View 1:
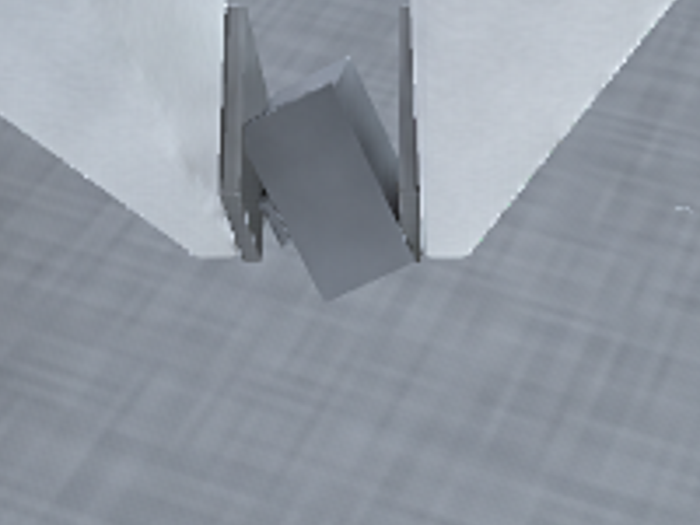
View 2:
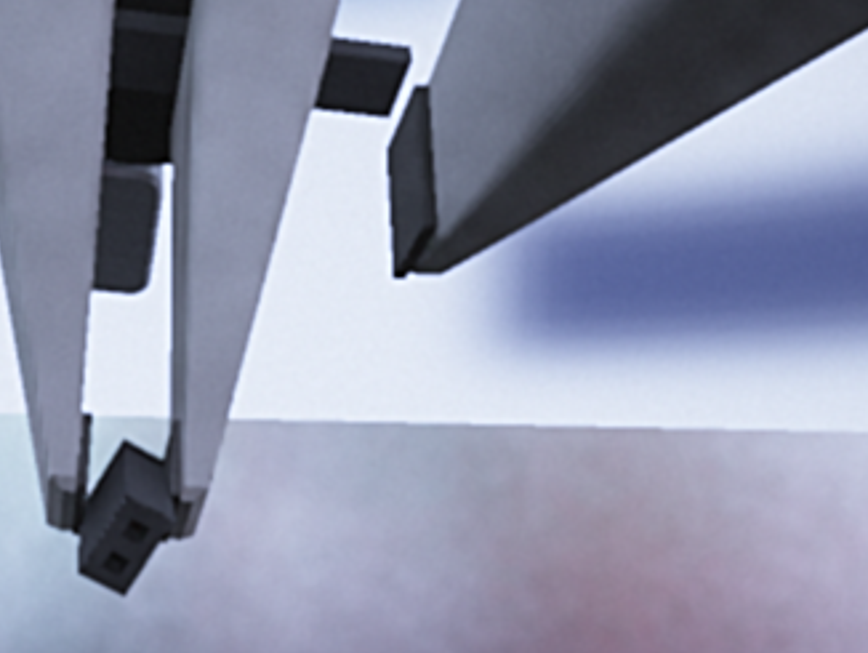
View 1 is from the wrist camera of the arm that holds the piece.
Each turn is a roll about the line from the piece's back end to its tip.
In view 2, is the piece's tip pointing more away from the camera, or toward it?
Toward

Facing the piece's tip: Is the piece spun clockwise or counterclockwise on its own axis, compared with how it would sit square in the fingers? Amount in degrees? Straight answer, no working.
Clockwise, 25°

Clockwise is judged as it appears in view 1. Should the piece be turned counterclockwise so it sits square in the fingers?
No

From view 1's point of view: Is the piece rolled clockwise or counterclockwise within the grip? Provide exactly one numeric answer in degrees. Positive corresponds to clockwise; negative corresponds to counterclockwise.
-25

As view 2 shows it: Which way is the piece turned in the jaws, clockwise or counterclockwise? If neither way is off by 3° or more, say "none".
Clockwise
